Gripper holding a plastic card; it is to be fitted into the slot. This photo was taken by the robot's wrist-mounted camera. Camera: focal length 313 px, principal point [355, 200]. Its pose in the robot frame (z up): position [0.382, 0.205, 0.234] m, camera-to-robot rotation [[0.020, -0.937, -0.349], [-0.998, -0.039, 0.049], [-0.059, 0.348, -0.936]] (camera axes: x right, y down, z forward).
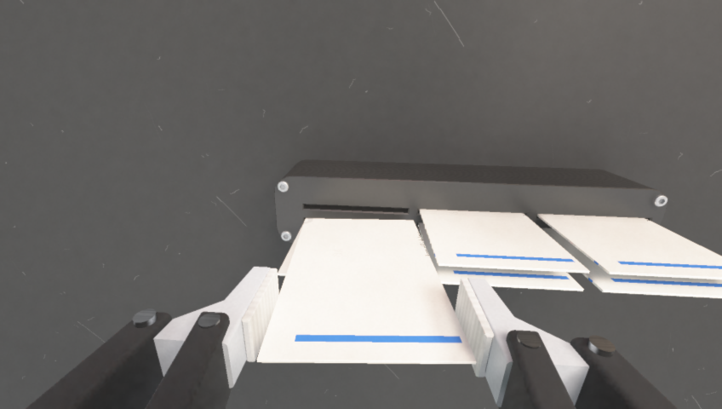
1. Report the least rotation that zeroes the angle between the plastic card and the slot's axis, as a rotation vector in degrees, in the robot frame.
[-4, 0, 0]
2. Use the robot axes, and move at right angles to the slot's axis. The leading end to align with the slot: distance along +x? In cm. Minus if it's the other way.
0.19
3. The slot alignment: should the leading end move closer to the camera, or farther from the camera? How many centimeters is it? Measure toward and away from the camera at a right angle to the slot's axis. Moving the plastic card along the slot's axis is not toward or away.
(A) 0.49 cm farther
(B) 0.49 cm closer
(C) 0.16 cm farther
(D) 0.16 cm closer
D
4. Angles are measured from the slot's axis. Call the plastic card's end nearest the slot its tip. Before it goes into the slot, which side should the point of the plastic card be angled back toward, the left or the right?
It should be angled back toward the right.
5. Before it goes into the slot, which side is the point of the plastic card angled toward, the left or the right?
It's angled toward the left.
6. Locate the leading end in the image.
[359, 219]
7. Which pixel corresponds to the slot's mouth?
[355, 209]
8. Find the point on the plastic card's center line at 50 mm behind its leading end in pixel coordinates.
[362, 277]
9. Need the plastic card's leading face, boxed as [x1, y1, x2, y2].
[308, 218, 410, 221]
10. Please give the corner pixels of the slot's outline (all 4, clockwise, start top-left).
[303, 204], [408, 209], [407, 213], [303, 209]
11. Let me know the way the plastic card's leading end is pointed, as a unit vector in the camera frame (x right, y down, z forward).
[-0.01, -0.35, 0.94]
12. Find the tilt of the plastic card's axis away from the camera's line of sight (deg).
23.9°
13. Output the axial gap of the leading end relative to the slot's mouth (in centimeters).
0.96 cm
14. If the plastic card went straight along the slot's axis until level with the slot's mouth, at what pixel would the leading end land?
[360, 212]
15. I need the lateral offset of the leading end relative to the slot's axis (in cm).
0.33 cm
